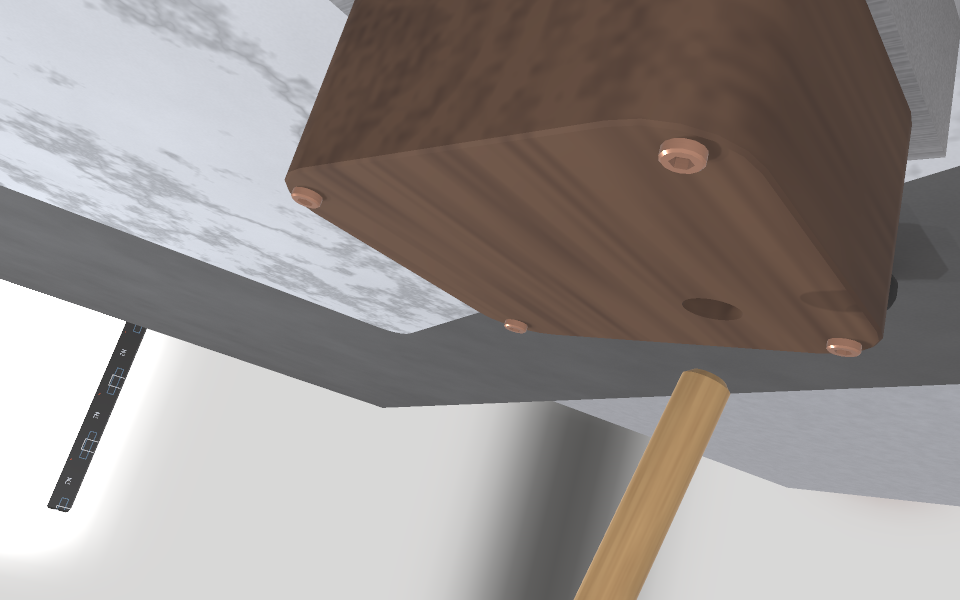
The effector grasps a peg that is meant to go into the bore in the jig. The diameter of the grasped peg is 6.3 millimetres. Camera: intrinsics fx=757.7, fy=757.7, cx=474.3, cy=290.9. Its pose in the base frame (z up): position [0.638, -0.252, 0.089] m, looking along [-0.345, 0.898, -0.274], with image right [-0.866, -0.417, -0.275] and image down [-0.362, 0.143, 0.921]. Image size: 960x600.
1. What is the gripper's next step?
Swing the peg's tail end 12° to the right and 3° further from the camera, pivoting on its tip. Shift the peg 1.3 mm to the left and 4.8 mm further from the camera. Then guide it straight in.
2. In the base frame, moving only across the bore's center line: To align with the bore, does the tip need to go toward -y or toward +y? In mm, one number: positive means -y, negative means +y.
-4.5
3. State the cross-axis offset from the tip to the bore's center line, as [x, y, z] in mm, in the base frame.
[-2.0, 4.5, 0.0]
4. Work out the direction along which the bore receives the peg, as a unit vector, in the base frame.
[0.00, 0.00, -1.00]
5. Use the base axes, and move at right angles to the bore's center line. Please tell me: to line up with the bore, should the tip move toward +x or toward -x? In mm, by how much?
2.0 mm -x
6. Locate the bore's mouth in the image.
(712,309)
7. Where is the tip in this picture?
(708,377)
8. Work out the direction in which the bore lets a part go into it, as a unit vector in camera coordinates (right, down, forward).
[0.28, -0.92, 0.27]
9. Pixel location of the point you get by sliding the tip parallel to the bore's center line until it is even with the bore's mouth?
(724,299)
